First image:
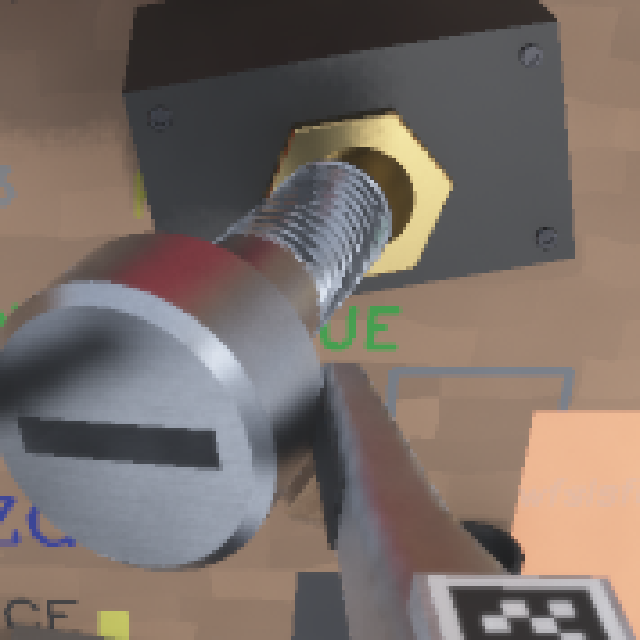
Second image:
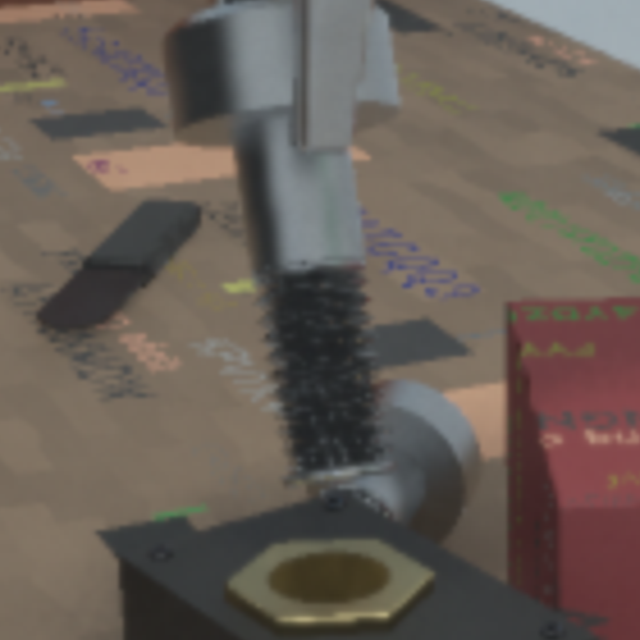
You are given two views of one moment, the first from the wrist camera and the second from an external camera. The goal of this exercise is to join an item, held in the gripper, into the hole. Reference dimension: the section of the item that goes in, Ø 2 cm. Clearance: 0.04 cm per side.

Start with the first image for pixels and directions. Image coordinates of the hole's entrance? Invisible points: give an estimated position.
[356, 201]
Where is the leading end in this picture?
[336, 215]
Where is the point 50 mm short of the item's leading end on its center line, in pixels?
[212, 342]
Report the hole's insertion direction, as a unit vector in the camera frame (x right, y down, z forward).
[0.03, -0.52, 0.86]
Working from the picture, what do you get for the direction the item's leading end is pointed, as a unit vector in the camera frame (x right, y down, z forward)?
[0.44, -0.42, 0.79]
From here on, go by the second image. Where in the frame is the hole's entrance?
[329, 577]
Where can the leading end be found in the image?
[338, 479]
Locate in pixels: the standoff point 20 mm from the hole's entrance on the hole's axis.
[325, 467]
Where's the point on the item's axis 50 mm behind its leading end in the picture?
[296, 182]
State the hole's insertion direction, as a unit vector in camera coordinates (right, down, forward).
[-0.01, 0.91, 0.42]
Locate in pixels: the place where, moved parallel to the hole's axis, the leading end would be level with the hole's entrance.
[341, 560]
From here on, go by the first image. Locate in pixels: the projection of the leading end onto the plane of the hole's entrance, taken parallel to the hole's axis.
[327, 178]
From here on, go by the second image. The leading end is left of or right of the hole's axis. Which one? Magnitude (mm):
Right, 2.2 mm
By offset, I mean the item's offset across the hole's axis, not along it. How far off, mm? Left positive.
-2.2 mm
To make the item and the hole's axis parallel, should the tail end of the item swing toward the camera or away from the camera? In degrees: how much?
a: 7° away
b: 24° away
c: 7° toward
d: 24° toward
d
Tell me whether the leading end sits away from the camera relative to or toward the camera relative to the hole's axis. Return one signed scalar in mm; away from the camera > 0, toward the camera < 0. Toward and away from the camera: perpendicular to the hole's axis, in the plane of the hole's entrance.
+6.5
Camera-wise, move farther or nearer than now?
Nearer
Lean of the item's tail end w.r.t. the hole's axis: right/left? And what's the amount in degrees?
Left, 6°
